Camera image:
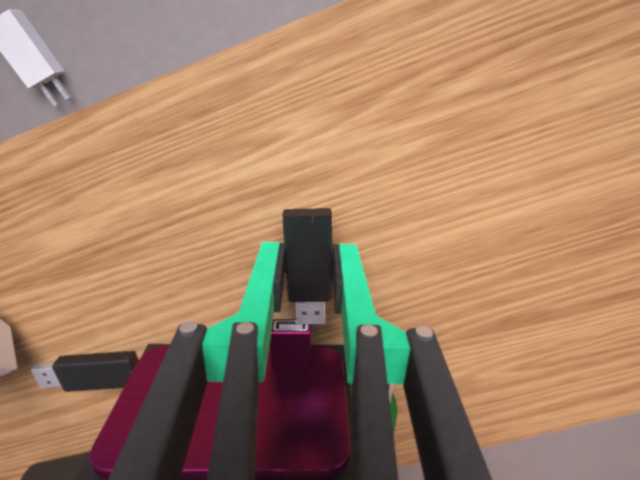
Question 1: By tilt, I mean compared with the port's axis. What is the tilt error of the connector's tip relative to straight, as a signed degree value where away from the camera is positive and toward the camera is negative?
-2°
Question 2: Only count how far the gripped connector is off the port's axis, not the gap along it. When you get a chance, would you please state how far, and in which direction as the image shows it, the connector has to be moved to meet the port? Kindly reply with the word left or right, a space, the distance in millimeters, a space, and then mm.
left 8.5 mm
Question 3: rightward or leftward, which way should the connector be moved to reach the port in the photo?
leftward
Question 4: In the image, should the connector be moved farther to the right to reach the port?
No
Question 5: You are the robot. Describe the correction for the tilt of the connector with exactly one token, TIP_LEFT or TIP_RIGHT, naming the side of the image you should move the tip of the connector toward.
TIP_LEFT
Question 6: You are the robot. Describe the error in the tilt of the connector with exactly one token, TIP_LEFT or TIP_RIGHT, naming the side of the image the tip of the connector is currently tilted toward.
TIP_RIGHT
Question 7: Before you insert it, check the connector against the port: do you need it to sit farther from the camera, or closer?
Closer
